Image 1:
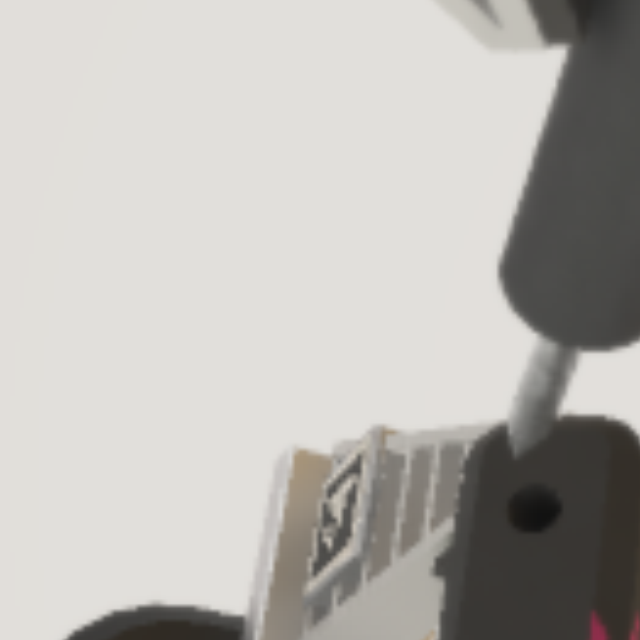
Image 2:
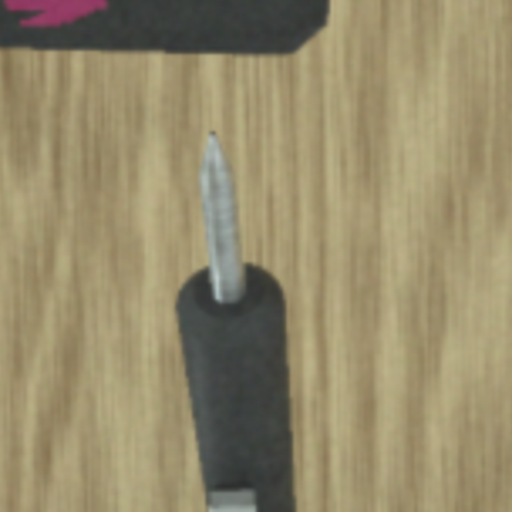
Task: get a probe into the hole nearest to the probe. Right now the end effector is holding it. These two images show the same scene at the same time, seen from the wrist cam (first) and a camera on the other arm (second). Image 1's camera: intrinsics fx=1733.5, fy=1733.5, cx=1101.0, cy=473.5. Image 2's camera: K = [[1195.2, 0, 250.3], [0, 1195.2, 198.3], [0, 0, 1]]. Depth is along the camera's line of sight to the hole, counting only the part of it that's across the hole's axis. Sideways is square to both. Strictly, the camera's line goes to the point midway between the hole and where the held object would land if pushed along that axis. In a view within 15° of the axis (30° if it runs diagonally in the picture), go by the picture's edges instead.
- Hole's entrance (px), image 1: [534, 508]
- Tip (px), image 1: [516, 455]
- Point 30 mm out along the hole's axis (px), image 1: [400, 319]
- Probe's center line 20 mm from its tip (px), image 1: [572, 313]
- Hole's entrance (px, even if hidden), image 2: [206, 41]
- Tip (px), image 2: [212, 133]
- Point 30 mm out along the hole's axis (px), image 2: [200, 361]
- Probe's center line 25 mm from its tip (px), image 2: [231, 310]
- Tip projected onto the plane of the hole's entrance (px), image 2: [214, 39]
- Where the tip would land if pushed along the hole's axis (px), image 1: [547, 500]
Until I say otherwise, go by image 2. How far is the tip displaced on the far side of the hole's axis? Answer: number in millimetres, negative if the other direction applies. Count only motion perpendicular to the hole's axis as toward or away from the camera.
+1
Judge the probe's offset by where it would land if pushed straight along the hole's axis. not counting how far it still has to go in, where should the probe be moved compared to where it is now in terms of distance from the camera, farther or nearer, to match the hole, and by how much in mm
nearer, 1 mm
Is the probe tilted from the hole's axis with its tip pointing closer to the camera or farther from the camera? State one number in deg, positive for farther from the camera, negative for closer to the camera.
-28
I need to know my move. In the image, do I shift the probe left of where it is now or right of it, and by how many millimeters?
Left of it, 1 mm
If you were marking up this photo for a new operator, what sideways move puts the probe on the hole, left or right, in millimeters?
Left, 1 mm
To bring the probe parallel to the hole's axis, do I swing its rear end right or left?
Left
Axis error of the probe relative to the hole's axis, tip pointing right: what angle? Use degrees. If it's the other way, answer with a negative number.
-5
